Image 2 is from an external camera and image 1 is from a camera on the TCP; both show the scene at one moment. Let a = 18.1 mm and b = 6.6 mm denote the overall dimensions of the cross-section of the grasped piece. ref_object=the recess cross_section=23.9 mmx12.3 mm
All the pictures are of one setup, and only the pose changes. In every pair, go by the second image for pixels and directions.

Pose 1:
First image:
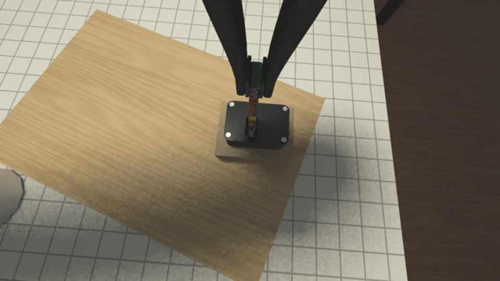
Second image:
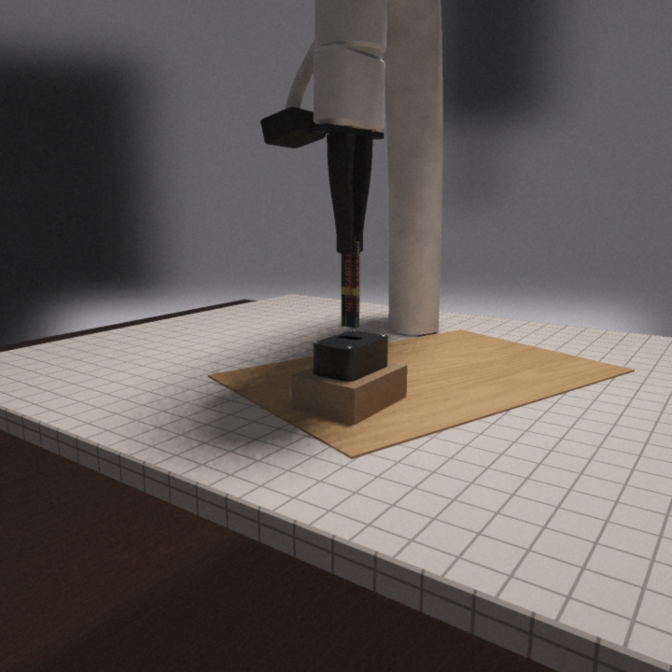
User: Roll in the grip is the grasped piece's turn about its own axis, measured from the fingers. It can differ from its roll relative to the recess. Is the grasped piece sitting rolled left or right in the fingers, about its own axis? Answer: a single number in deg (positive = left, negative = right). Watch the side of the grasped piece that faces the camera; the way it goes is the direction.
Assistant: 0.0
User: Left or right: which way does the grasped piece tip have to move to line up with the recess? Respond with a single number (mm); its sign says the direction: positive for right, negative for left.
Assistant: 0
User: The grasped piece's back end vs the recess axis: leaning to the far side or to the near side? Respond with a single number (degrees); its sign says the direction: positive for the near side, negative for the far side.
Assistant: 0.0
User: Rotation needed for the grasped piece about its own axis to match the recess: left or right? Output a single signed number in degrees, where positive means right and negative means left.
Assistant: 0.0
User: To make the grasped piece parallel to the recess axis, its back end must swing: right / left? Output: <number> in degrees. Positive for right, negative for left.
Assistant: 0.0
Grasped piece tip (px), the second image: (350, 326)

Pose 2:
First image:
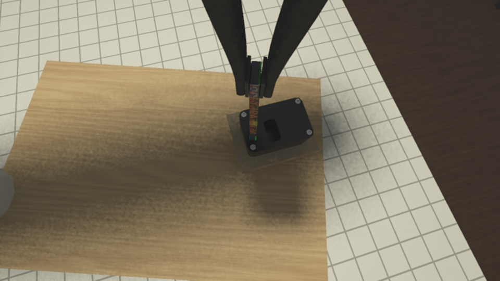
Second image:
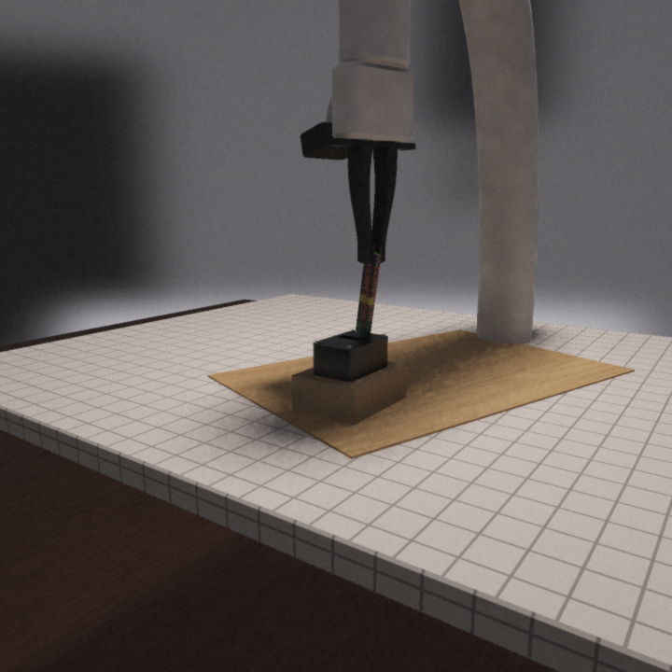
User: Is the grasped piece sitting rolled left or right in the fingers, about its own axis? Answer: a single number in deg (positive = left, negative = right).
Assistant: 0.1
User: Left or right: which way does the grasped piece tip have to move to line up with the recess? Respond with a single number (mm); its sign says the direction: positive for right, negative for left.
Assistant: -13
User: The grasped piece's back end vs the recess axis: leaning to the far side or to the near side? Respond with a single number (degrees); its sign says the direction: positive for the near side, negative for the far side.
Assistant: 5.5
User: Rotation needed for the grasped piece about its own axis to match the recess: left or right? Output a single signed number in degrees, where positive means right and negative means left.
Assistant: 19.9
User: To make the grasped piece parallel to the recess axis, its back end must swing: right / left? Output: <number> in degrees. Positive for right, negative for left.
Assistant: -6.4
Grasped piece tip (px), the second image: (362, 332)

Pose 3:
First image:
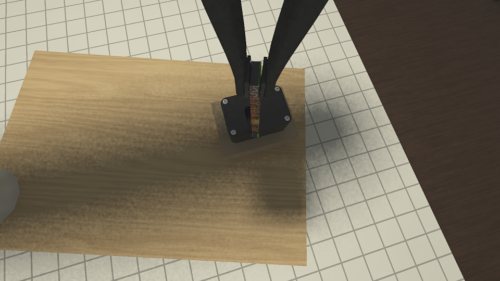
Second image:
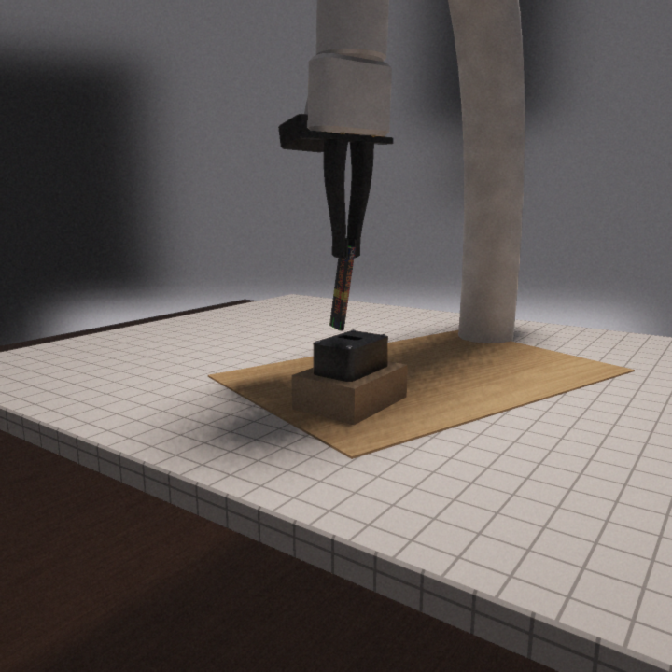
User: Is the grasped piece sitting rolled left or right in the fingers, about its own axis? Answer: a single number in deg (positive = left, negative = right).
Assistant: 0.2
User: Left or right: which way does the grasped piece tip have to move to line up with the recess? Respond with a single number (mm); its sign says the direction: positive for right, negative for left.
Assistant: 13
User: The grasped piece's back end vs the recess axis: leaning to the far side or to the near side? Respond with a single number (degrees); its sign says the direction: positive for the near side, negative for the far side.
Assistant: 3.4
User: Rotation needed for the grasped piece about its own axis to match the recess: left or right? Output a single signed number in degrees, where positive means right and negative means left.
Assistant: 20.3
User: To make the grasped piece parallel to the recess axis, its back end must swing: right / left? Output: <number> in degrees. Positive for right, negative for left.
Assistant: -7.5
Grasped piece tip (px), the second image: (336, 328)

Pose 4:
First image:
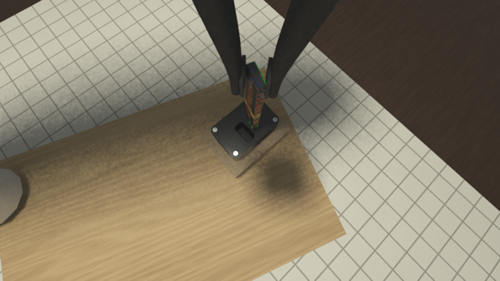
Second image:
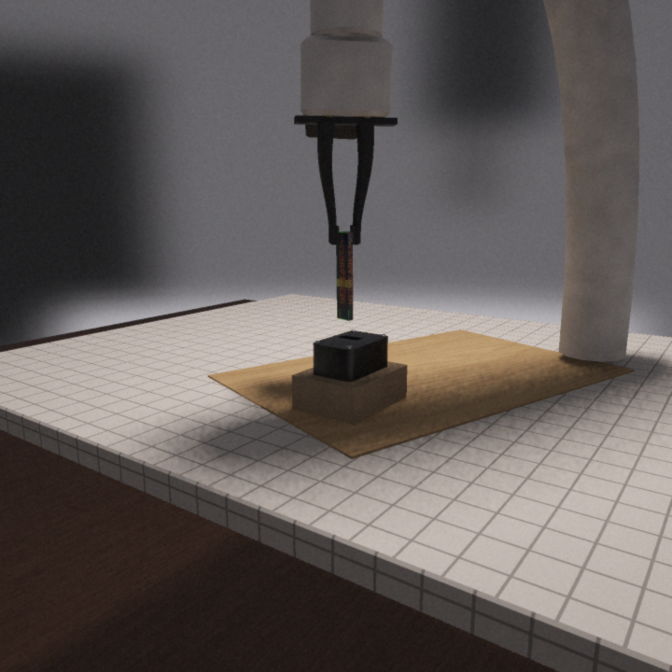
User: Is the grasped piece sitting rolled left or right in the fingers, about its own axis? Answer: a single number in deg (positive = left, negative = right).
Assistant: -29.3
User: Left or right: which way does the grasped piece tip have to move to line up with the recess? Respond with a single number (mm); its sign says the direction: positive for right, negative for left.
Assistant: 5
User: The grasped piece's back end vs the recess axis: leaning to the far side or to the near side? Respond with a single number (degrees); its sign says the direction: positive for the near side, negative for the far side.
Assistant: -0.9
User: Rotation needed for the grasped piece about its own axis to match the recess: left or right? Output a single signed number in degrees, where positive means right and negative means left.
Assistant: 16.8
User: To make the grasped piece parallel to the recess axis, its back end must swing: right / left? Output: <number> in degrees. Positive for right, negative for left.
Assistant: 0.5
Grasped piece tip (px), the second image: (344, 319)

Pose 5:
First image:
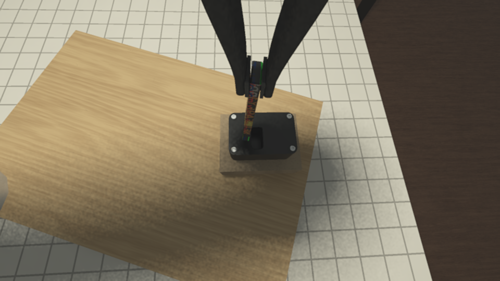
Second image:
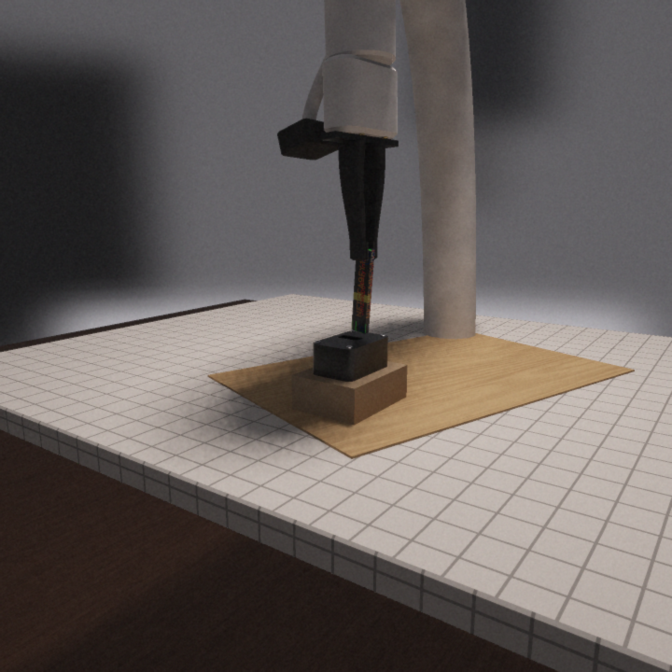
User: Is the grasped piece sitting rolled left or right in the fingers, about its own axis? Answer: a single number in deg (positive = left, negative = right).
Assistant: -0.3
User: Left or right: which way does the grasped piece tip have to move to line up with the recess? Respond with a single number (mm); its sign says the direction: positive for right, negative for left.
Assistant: -10
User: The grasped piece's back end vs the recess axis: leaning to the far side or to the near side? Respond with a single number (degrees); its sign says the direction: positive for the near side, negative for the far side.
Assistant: 6.1
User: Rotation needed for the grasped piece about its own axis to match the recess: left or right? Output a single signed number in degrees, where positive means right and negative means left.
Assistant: 6.4
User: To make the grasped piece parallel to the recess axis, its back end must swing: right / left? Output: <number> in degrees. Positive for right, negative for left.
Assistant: -3.3
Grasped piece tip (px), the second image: (359, 331)
